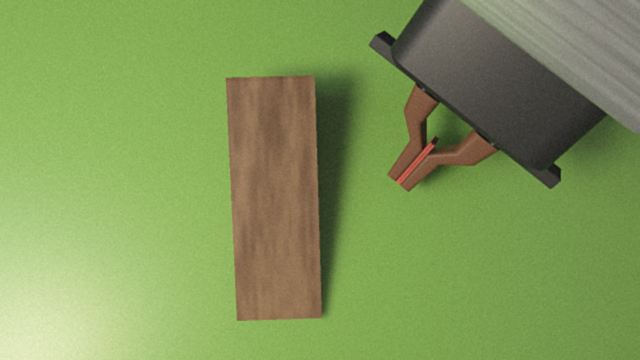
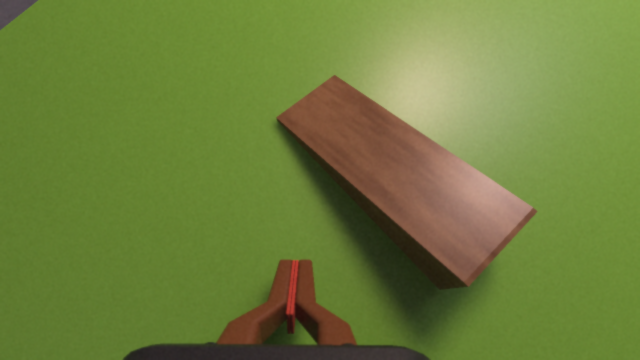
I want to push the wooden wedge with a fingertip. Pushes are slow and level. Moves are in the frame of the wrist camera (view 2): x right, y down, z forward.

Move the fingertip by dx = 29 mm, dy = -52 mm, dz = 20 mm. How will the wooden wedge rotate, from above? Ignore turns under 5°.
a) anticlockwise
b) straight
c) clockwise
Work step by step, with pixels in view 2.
The push goes from (295, 268) to (360, 146).
In view 2, it goes mostly up.
The center of mass is at (408, 185).
The push's line passes left of the center of mass.
Pushing up, left of the center of mass, turns it clockwise.
Answer: c
